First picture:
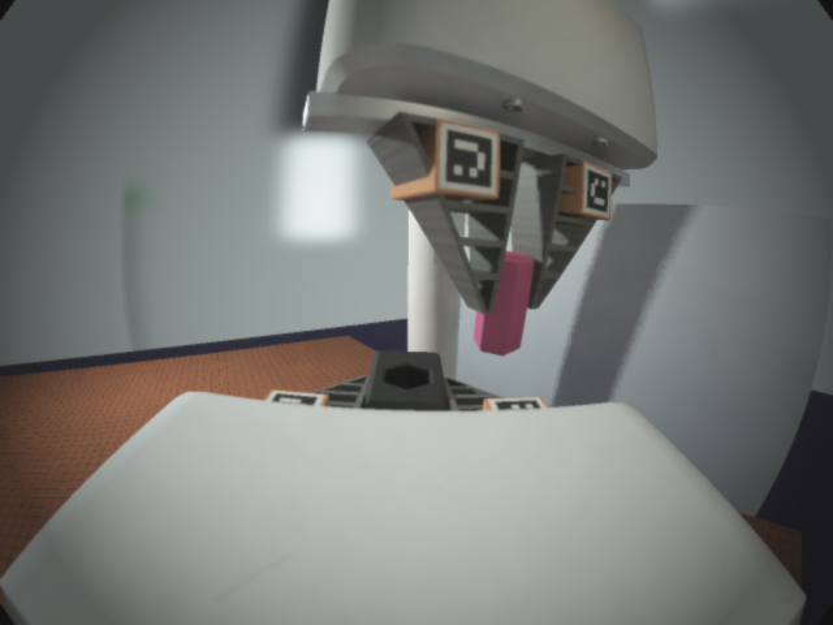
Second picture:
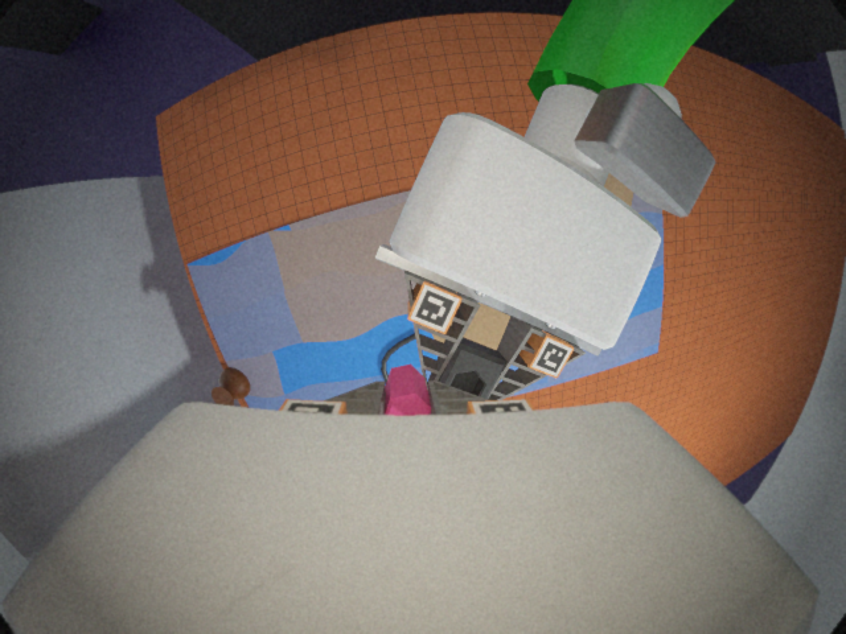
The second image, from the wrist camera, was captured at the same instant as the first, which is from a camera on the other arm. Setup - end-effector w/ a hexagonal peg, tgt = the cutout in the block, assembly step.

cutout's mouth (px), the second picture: [466, 387]
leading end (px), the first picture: [495, 346]
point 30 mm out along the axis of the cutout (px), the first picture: [410, 285]
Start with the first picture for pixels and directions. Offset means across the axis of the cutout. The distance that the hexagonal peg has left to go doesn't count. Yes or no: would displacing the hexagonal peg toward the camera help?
Yes
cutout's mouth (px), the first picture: [407, 374]
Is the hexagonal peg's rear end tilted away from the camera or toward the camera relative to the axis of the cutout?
toward
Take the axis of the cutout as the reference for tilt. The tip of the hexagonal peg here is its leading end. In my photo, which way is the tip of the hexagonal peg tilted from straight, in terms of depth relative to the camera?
Away from the camera
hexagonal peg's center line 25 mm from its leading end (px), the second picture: [407, 407]
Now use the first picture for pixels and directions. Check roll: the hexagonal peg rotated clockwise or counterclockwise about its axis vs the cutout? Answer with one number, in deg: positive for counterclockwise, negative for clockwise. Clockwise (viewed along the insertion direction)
5
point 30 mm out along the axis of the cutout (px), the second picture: [481, 422]
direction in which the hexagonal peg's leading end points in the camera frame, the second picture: [-0.08, -0.18, 0.98]
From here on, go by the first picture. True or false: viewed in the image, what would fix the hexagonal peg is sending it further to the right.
False
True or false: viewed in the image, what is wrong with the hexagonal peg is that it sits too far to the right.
True
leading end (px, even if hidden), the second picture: [404, 381]
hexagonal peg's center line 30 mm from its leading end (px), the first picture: [507, 257]
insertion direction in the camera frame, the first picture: [-0.03, 0.95, 0.31]
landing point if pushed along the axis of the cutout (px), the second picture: [404, 371]
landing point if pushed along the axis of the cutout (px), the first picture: [492, 371]
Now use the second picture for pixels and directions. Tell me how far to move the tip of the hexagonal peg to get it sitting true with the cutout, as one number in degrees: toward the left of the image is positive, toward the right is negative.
-2°
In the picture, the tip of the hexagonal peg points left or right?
left
